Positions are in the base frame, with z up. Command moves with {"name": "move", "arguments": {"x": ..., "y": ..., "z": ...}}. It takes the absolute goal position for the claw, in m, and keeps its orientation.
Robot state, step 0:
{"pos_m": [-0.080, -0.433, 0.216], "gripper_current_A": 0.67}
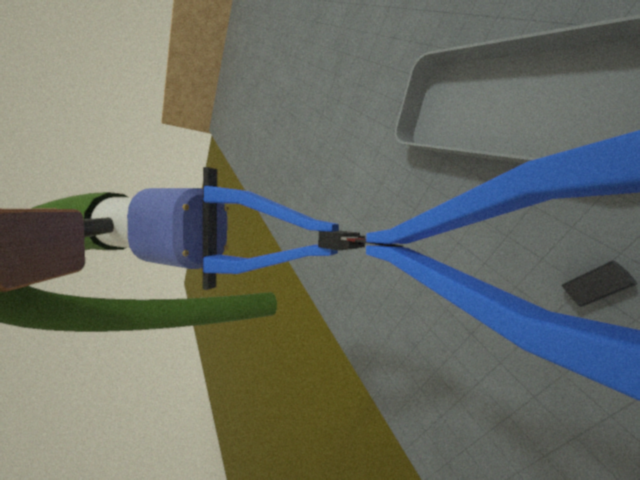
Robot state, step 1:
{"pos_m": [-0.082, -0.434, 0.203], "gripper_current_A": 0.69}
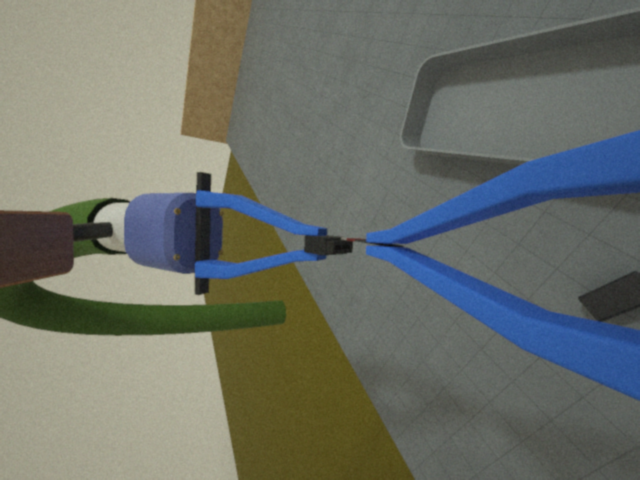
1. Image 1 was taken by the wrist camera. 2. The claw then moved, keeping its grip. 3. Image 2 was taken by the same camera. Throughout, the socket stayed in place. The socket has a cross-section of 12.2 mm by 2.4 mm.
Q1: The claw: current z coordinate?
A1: 0.203
